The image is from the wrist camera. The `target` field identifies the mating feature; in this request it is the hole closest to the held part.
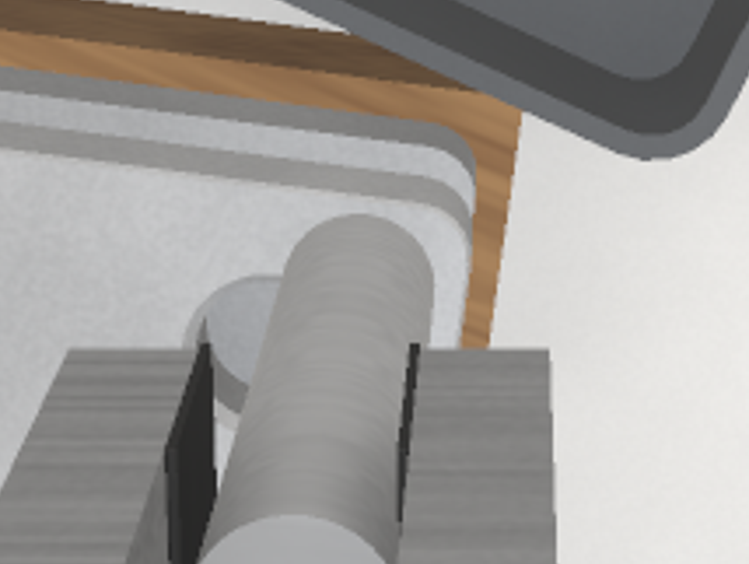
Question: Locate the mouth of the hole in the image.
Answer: [269, 357]
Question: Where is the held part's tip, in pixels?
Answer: [358, 286]
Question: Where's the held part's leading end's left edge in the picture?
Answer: [284, 269]
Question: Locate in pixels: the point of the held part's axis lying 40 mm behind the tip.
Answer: [311, 526]
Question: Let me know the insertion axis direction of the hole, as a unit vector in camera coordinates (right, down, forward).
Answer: [0.00, -0.18, 0.98]
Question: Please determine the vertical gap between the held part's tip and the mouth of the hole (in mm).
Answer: 5.4 mm
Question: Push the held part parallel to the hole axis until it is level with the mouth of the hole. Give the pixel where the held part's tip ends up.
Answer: [363, 262]
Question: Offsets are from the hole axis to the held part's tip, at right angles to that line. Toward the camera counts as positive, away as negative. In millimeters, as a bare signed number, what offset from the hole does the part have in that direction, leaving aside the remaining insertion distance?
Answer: 10.8
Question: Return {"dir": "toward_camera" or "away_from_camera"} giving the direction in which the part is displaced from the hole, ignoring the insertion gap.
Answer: {"dir": "toward_camera"}
